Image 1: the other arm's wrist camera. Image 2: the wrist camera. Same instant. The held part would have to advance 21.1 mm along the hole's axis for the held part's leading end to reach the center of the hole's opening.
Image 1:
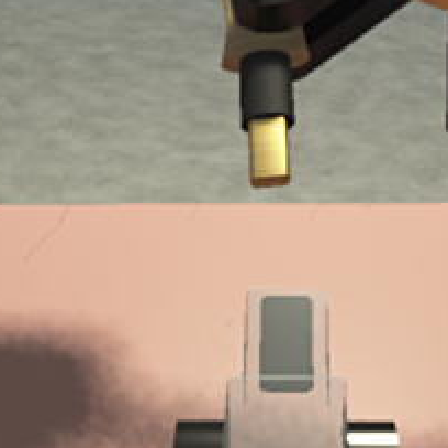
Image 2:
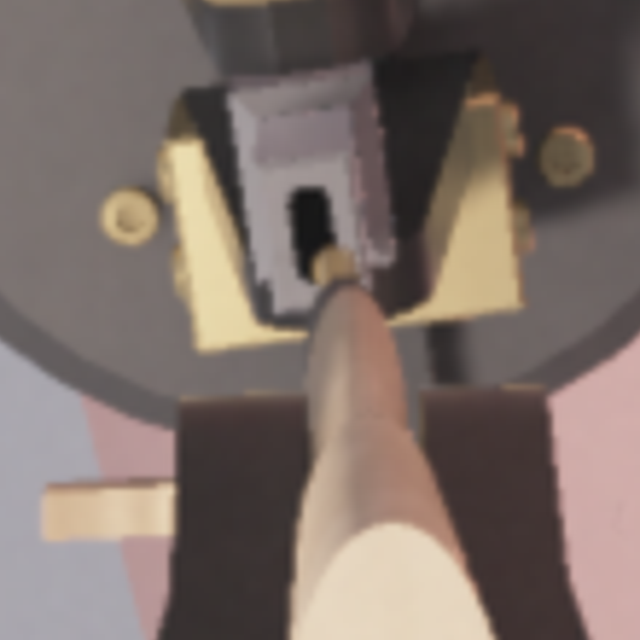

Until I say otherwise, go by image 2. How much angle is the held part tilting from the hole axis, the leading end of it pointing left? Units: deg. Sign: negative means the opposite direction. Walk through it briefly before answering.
Leading end at [338, 297]
30 mm back along its center line: [361, 474]
If it were straight, that would be at [344, 509]
The difference has a component of 16.7 px right
At about 26.4 px/mm, that's 16.7 / 26.4 = 0.6 mm
Its tail end leans asin(0.6 / 30) = 1° that way, so its leading end points left
So: +1
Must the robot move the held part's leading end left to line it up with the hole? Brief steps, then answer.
Leading end at [338, 297], hole at [313, 234]
Gap along the axis ≈ 21.1 mm
Pushed straight in, it lands at [335, 194]
Its miss has a component of 23.0 px right
Scale that way ≈ 18.16 px/mm
Offset = 23.0 / 18.16 = 1.3 mm
So: yes
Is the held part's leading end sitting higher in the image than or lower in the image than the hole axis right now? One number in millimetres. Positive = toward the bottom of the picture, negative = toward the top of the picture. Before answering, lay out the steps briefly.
Leading end at [338, 297], hole at [313, 234]
Gap along the axis ≈ 21.1 mm
Pushed straight in, it lands at [335, 194]
Its miss has a component of 40.4 px toward the top of the picture
Scale that way ≈ 17.62 px/mm
Offset = 40.4 / 17.62 = 2.3 mm
So: -2.3
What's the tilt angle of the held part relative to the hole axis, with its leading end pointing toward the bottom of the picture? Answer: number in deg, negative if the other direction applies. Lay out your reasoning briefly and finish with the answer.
Leading end at [338, 297]
30 mm back along its center line: [361, 474]
If it were straight, that would be at [344, 509]
The difference has a component of 34.3 px toward the top of the picture
At about 25.05 px/mm, that's 34.3 / 25.05 = 1.4 mm
Its tail end leans asin(1.4 / 30) = 3° that way, so its leading end points toward the bottom of the picture
So: +3
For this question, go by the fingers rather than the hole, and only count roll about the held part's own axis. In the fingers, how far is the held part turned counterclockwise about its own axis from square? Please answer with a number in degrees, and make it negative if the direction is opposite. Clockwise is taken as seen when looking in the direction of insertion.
+1
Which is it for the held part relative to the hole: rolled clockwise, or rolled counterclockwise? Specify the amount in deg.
clockwise, 5°
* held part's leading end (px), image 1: [270, 181]
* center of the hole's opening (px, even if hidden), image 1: [286, 303]
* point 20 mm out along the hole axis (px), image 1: [287, 178]
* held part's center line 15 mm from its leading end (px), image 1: [266, 105]
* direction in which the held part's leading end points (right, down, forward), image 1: [0.04, 0.76, -0.65]
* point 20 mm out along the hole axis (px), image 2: [312, 336]
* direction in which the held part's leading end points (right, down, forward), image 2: [-0.05, -0.18, 0.98]
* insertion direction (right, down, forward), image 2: [-0.03, -0.23, 0.97]
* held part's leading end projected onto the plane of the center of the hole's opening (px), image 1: [267, 312]
